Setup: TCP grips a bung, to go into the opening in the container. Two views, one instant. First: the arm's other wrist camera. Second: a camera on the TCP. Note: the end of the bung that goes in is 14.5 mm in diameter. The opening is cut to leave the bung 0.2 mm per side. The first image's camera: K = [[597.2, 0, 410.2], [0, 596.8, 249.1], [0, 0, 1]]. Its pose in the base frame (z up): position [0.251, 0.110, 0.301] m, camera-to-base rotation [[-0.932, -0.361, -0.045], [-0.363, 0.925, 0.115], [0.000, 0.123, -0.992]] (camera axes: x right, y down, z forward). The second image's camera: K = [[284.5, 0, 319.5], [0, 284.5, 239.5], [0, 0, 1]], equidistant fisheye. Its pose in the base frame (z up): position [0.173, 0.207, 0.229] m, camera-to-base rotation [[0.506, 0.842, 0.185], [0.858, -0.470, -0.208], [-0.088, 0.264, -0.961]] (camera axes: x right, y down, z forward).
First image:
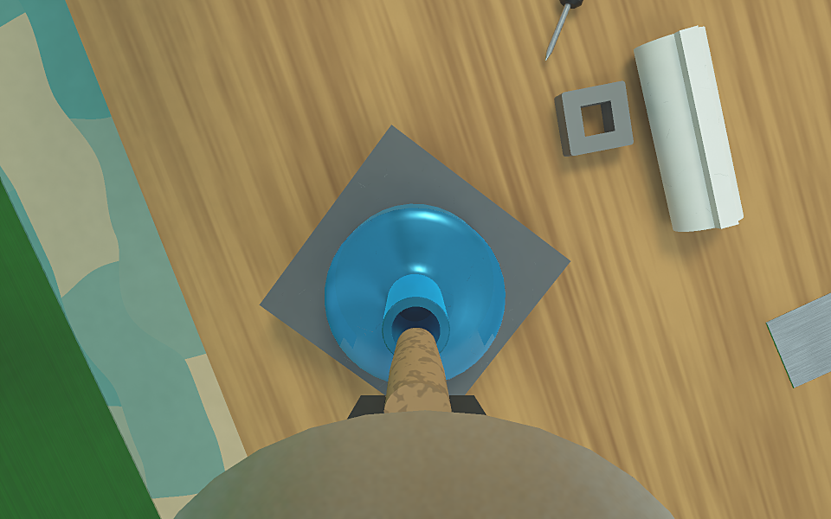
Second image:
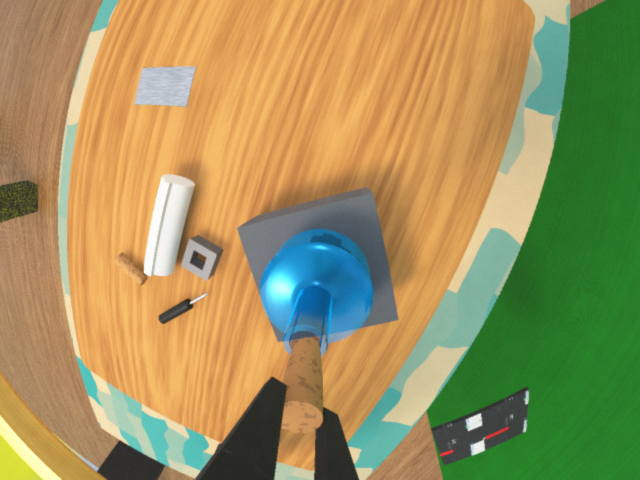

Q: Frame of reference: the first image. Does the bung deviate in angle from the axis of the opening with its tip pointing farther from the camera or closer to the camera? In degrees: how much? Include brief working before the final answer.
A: Tip at [416, 346]
30 mm back along its center line: [417, 392]
If it were straight, that would be at [417, 381]
The difference has a component of 11.1 px farther from the camera
At about 3.96 px/mm, that's 11.1 / 3.96 = 2.8 mm
Its rear end leans asin(2.8 / 30) = 5° that way, so its tip points closer to the camera
Answer: closer, 5 degrees
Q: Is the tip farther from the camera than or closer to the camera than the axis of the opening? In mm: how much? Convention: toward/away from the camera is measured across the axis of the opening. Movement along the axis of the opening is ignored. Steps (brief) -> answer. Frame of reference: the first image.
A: The first image: tip at [416, 346], opening at [415, 330]
The second image: tip at [306, 349], opening at [304, 344]
Let g be the gap along the axis, d the offset away from the first image's camera, and s the offset to the right in the first image
s ≈ 0.0 mm
In the first image it looks 4.7 mm out along the axis: 0.26 g + 0.97 d = 4.7
In the second image it looks 1.9 mm out along the axis: 0.6 g - 0.72 d - 0.33 s = 1.9
Solving: g = 6.8 mm, d = 3.0 mm
Answer: farther, 3.0 mm
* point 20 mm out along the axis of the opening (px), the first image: [416, 349]
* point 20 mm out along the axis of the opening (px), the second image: [298, 372]
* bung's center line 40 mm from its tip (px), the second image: [298, 415]
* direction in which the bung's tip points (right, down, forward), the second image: [0.03, -0.19, 0.98]
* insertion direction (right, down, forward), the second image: [0.09, -0.26, 0.96]
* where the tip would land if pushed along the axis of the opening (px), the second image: [308, 340]
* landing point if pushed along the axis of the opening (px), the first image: [416, 340]
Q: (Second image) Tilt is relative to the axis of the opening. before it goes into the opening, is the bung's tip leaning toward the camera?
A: no
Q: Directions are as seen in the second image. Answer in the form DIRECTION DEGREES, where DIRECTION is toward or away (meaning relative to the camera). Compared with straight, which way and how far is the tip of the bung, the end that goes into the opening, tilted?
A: away 5
